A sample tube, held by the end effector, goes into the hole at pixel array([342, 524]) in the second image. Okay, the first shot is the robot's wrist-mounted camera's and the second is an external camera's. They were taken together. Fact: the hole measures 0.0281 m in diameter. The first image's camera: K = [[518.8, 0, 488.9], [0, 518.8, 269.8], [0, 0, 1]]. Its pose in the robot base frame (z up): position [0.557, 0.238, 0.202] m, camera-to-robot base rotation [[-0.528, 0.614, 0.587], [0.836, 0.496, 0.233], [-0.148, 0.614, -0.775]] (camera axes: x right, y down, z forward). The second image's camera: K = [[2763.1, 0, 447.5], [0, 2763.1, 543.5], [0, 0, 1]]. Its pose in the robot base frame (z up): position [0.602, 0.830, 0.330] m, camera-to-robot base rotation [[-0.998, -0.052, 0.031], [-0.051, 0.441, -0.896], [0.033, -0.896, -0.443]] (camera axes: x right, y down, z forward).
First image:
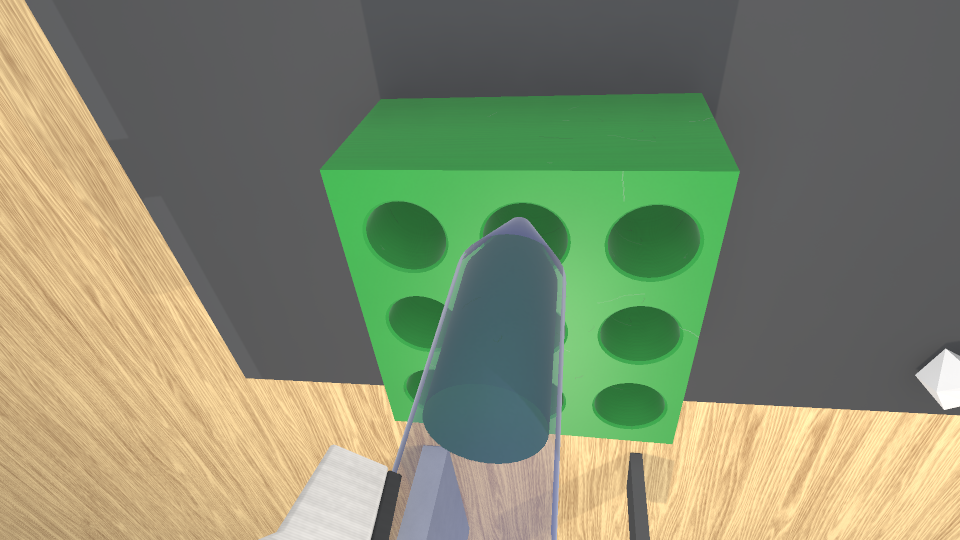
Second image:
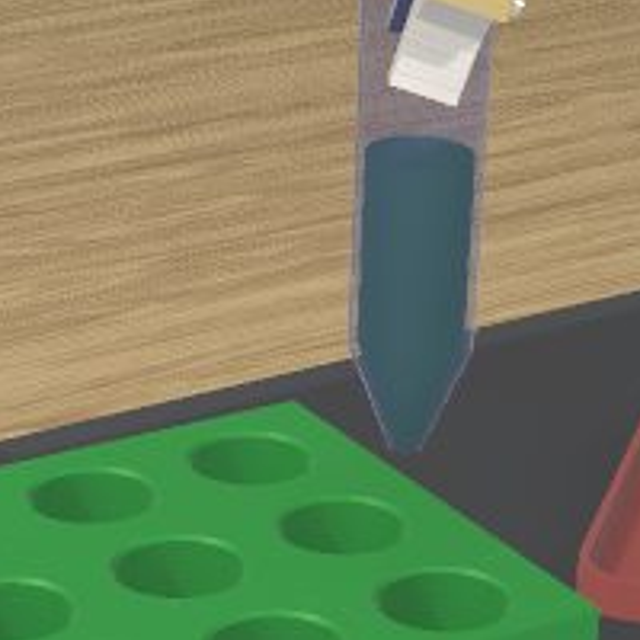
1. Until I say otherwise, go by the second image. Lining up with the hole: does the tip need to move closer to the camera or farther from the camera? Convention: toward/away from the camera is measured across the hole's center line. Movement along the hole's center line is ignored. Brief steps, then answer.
The second image: tip at (405, 447), hole at (342, 524)
The first image: tip at (519, 227), hole at (524, 241)
Let g be the gap along the axis, d the offset away from the second image's camera, and s the offset to the right in the second image
s ≈ 13.5 mm
In the second image it looks 17.2 mm out along the axis: 0.9 g + 0.44 d - 0.01 s = 17.2
In the first image it looks -2.0 mm across the axis (right is positive): -0.92 d + 0.39 s = -2.0
Solving: g = 15.4 mm, d = 7.9 mm
So: Closer
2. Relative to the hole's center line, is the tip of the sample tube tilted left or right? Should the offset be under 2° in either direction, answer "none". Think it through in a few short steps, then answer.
Tip at (405, 447)
50 mm back along its center line: (416, 234)
If it were straight, that would be at (411, 234)
The difference has a component of 4.6 px right
At about 4.69 px/mm, that's 4.6 / 4.69 = 1.0 mm
Its tail end leans asin(1.0 / 50) = 1° that way, so its tip points left
So: none
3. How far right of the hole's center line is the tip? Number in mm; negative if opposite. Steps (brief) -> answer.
Tip at (405, 447), hole at (342, 524)
Gap along the axis ≈ 15.3 mm
Pushed straight in, it lands at (403, 510)
Its miss has a component of 60.6 px right
Scale that way ≈ 4.5 px/mm
Offset = 60.6 / 4.5 = 13.5 mm
So: +13.5
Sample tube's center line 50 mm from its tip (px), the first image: (497, 354)
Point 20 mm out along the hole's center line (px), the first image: (518, 280)
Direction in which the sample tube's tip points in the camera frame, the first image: [0.14, -0.60, 0.79]
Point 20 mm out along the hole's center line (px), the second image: (344, 441)
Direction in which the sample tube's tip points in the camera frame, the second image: [-0.05, 0.90, 0.44]
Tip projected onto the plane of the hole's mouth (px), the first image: (524, 200)
